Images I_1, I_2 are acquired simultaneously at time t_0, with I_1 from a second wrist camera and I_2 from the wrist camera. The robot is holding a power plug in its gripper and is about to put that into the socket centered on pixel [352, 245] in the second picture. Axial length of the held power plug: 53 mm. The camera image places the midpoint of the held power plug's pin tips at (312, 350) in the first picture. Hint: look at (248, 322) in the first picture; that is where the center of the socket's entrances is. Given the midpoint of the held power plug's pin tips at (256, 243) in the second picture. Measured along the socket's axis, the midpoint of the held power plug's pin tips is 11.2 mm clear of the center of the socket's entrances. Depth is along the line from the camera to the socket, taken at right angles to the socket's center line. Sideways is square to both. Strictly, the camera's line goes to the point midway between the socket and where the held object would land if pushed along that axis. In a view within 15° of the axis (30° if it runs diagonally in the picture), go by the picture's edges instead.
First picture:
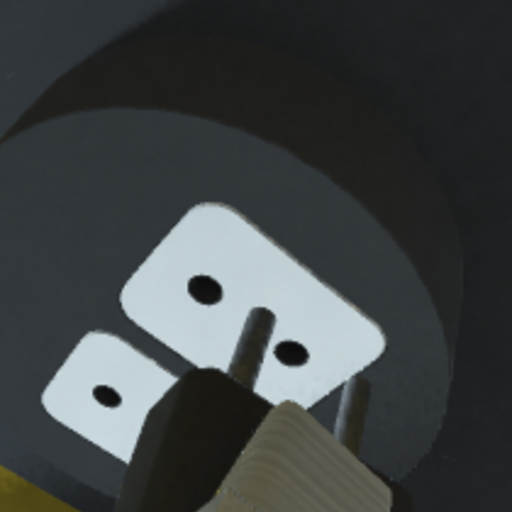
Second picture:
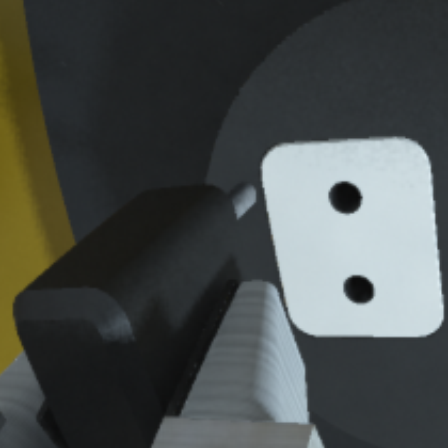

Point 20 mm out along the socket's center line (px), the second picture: (320, 297)
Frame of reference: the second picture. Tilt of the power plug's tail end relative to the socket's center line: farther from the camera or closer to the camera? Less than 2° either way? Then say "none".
none
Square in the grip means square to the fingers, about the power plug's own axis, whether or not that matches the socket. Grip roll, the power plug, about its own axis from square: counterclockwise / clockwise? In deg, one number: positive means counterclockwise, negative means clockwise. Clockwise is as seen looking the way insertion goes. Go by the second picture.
1
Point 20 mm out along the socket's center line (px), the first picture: (216, 416)
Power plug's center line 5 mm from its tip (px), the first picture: (305, 375)
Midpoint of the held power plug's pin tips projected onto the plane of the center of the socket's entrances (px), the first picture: (326, 300)
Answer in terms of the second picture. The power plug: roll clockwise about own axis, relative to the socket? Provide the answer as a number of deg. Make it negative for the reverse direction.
-1
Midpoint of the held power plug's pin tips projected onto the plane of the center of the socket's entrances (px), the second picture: (279, 218)
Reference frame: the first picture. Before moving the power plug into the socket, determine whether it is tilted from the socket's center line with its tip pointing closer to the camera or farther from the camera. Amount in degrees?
0°
